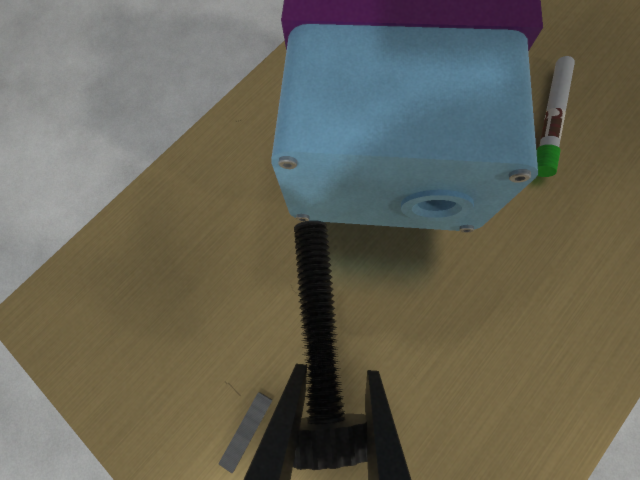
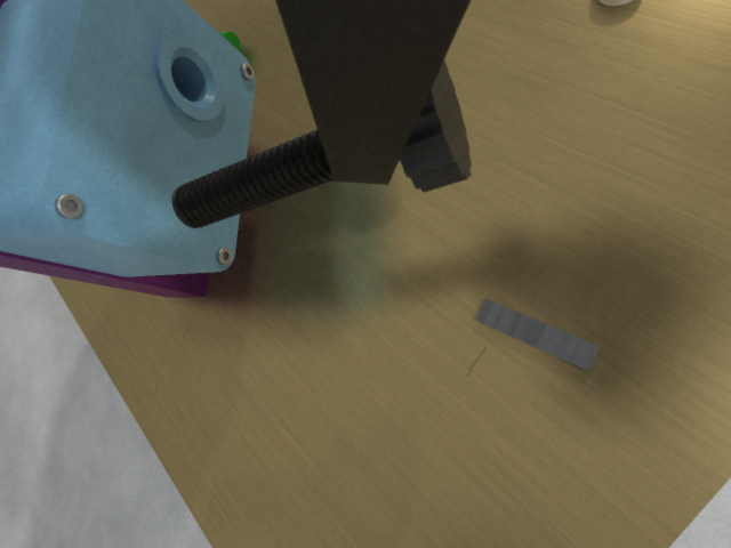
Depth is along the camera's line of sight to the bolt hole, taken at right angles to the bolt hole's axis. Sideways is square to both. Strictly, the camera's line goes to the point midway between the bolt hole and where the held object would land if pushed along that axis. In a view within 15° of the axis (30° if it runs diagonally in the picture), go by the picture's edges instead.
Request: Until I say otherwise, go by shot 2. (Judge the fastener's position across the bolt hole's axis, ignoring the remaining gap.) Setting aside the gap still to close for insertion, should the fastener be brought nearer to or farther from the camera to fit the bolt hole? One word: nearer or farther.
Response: farther

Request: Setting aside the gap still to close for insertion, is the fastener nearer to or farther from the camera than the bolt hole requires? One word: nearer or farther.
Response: nearer

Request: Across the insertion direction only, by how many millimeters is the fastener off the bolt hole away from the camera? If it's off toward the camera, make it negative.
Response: -29.7 mm

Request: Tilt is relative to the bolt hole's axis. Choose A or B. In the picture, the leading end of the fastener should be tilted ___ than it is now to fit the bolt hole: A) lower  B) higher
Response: B

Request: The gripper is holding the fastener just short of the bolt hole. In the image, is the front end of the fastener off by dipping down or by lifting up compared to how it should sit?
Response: down

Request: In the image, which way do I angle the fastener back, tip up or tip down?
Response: Tip up

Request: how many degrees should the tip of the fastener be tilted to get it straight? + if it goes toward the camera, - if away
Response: -6°

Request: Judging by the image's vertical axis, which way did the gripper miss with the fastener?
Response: Down

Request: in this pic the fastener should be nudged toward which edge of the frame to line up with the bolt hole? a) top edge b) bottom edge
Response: a

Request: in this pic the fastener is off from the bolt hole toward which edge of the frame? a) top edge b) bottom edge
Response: b
